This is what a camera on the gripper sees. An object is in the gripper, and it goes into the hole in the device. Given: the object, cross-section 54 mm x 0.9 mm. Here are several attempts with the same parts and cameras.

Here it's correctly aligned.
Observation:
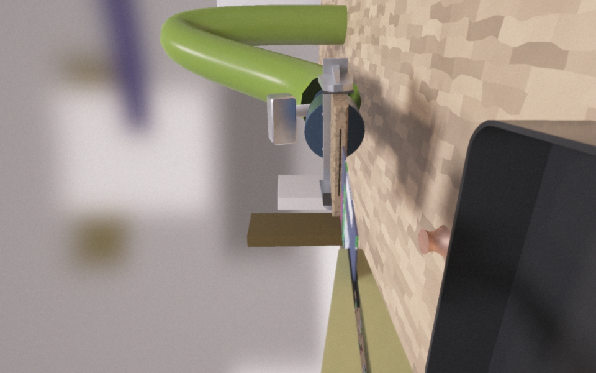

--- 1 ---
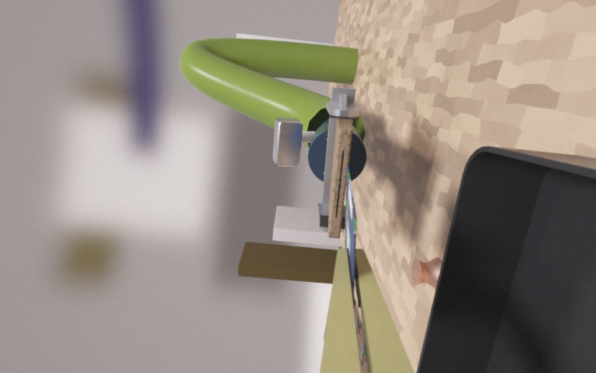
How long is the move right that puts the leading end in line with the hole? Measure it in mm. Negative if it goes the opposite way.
-4
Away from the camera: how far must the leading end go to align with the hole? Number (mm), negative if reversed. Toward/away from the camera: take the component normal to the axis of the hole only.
-1
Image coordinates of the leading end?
[346, 203]
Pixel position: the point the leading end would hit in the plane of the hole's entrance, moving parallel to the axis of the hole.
[344, 186]
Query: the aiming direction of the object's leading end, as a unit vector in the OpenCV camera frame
[0.11, -0.31, 0.94]

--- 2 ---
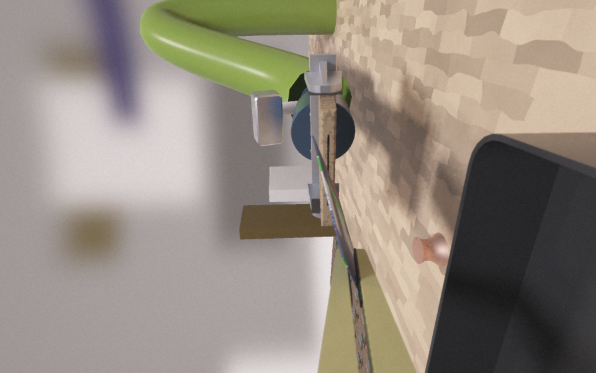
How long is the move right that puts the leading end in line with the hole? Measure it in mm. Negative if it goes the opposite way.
1
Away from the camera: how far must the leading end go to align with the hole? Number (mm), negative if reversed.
9
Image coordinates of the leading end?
[326, 168]
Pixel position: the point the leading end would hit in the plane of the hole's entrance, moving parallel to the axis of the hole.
[325, 161]
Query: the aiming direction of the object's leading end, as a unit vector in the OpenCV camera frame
[-0.10, -0.66, 0.75]

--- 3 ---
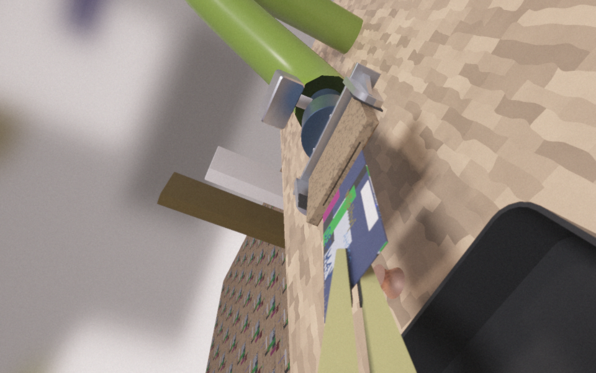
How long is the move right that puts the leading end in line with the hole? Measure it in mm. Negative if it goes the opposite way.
0
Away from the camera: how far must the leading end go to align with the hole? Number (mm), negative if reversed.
0
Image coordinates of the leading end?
[341, 184]
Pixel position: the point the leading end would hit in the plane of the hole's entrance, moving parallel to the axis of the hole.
[340, 175]
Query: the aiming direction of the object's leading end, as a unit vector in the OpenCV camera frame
[0.06, -0.50, 0.86]

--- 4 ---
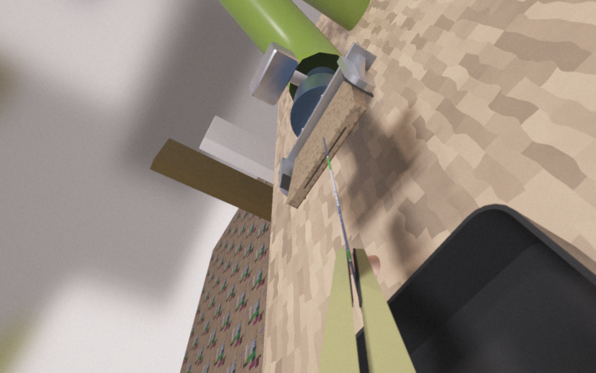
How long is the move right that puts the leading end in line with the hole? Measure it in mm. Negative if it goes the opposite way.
-5
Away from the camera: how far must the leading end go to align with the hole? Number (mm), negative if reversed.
-2
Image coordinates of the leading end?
[331, 173]
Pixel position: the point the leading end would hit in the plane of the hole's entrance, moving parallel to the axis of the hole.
[331, 163]
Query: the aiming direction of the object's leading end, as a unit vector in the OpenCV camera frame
[-0.05, -0.61, 0.79]

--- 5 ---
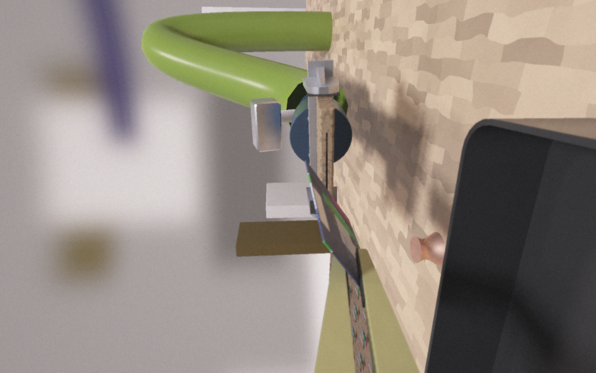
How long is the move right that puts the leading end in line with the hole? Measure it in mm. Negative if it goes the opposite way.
1
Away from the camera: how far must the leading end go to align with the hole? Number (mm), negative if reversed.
-7
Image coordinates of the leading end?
[327, 191]
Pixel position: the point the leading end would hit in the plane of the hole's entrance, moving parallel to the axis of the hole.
[326, 180]
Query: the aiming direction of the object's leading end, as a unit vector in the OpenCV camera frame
[-0.06, -0.44, 0.90]

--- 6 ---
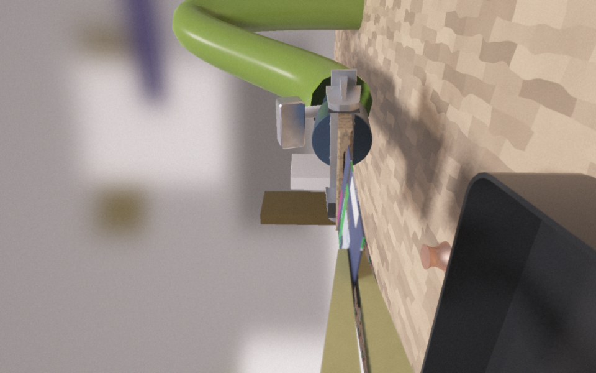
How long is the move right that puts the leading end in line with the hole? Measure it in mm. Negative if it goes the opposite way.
0
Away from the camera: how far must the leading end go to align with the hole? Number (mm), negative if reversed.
16
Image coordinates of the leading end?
[342, 183]
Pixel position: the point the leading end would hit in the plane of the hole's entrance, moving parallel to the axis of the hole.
[342, 165]
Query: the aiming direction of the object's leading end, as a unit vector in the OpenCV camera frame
[0.06, -0.51, 0.86]

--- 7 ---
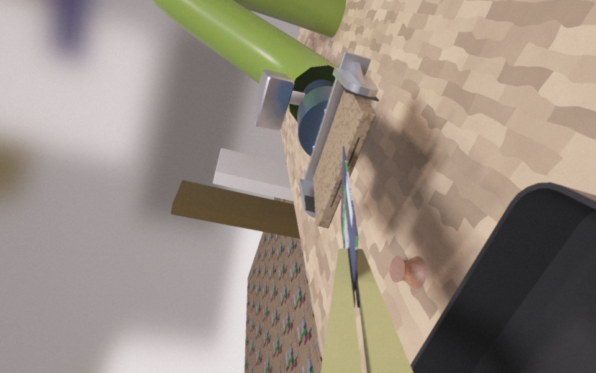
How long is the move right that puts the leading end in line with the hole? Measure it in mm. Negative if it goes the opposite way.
3
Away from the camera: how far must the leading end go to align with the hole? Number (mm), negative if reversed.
-4
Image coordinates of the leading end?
[342, 184]
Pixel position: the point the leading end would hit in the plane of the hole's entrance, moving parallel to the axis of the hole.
[341, 181]
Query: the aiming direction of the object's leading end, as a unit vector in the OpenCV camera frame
[0.06, -0.50, 0.86]
